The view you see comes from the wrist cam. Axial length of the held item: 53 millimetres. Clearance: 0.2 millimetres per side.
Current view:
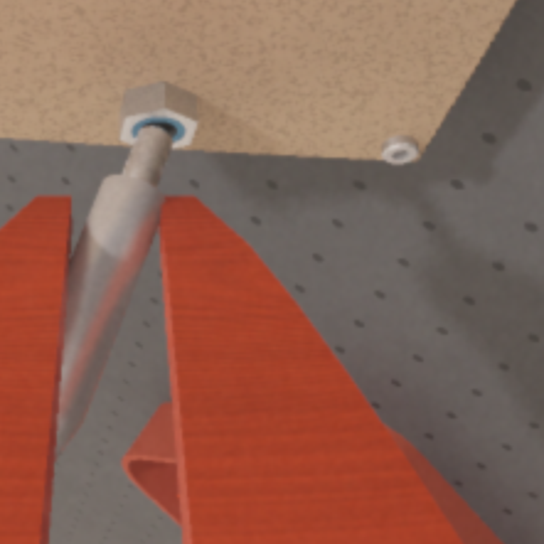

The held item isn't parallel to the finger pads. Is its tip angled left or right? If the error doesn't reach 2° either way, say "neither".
Right
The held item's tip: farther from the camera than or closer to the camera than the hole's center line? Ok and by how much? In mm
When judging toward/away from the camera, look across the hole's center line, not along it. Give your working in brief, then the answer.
Tip at (157, 133), hole at (158, 131)
Gap along the axis ≈ 2.4 mm
Pushed straight in, it lands at (157, 120)
Its miss has a component of 11.4 px closer to the camera
Scale that way ≈ 3.55 px/mm
Offset = 11.4 / 3.55 = 3.2 mm
So: 3.2 mm closer
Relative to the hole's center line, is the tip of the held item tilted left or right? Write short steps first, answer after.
Tip at (157, 133)
30 mm back along its center line: (88, 308)
If it were straight, that would be at (161, 320)
The difference has a component of 72.8 px left
At about 7.39 px/mm, that's 72.8 / 7.39 = 9.9 mm
Its back end leans asin(9.9 / 30) = 19° that way, so its tip points right
So: Right
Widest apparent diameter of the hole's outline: 38 px
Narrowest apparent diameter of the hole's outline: 20 px
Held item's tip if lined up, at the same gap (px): (158, 145)
